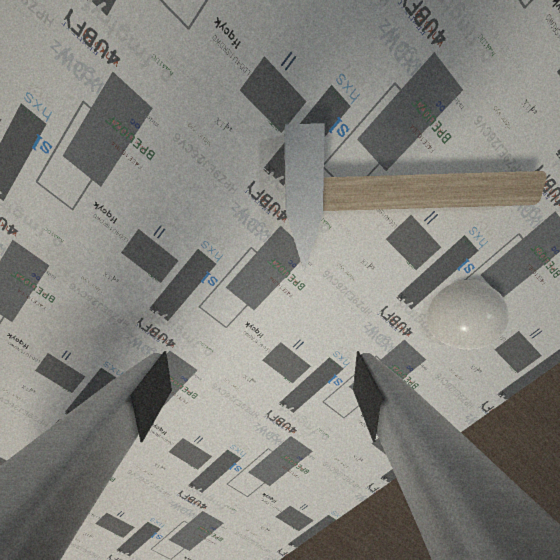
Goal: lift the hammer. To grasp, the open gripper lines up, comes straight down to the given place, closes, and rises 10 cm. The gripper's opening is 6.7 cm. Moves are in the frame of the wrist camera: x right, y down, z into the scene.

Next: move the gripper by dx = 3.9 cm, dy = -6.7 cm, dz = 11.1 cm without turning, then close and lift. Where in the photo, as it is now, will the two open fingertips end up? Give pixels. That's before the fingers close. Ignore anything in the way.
[279, 236] and [363, 236]

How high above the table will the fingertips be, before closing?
3.4 cm

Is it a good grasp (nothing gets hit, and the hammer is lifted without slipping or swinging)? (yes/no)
no

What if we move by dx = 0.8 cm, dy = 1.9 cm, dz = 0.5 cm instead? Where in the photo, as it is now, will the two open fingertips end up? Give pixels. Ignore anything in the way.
[195, 416] and [370, 416]

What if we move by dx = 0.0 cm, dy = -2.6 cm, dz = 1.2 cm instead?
[182, 296] and [345, 296]
